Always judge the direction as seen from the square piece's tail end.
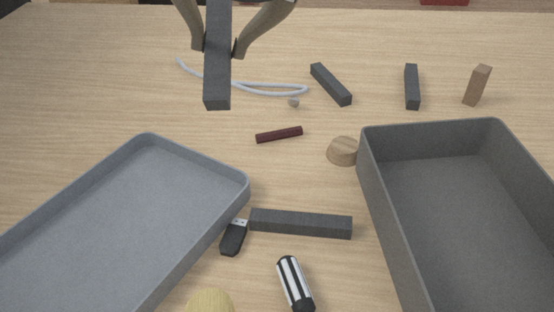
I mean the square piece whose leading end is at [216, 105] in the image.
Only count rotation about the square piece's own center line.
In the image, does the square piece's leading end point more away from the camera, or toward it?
toward
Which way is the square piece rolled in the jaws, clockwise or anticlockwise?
clockwise
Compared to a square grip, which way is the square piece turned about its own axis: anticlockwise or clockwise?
clockwise
